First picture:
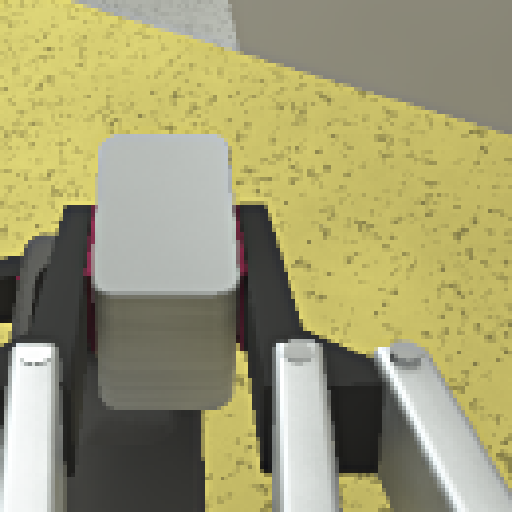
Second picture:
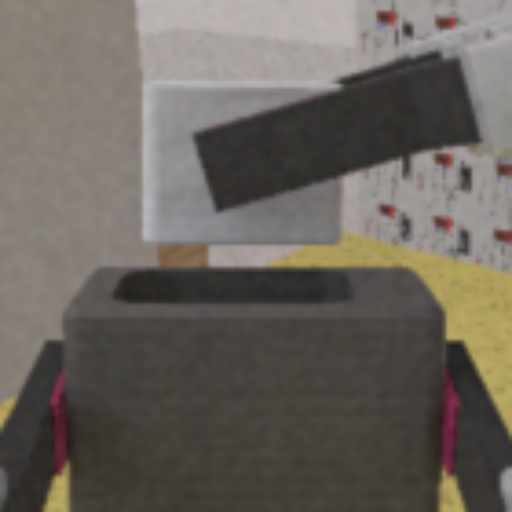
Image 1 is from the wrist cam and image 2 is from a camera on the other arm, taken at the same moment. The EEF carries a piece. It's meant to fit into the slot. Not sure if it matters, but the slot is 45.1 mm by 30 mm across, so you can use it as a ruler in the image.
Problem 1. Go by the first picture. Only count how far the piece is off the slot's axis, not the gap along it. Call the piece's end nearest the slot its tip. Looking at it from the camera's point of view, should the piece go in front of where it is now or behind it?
behind
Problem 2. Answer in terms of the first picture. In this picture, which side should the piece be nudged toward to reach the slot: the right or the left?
It should be nudged toward the left.
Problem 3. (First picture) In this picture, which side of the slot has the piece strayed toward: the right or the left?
It has strayed toward the right.
